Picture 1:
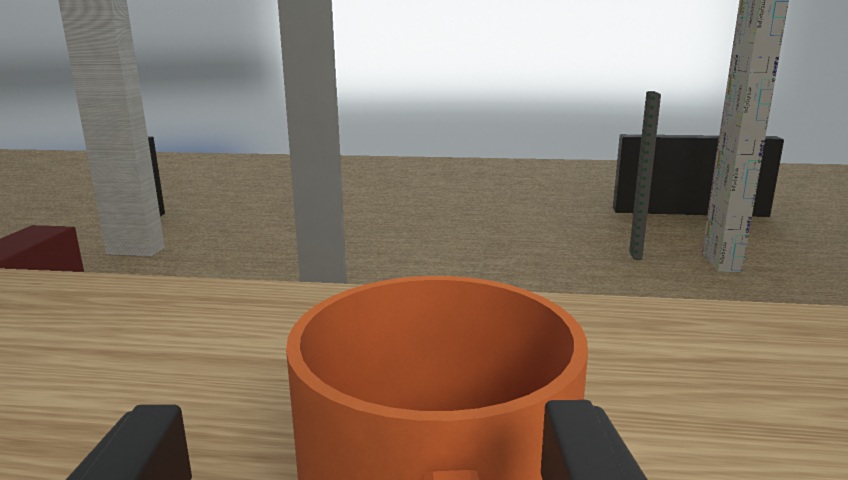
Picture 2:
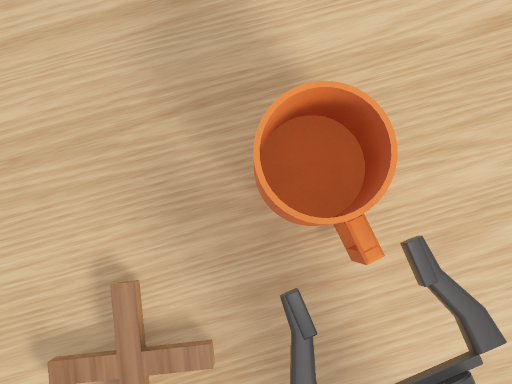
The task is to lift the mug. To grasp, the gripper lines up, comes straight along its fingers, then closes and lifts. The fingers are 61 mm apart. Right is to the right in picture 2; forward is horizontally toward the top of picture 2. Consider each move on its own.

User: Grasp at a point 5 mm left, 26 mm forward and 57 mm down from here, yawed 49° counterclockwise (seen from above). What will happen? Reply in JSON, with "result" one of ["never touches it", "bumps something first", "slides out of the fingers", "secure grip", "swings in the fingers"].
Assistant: {"result": "bumps something first"}

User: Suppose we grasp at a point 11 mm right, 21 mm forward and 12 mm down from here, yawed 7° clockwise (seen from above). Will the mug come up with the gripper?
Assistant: No

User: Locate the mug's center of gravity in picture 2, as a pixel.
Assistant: [321, 170]
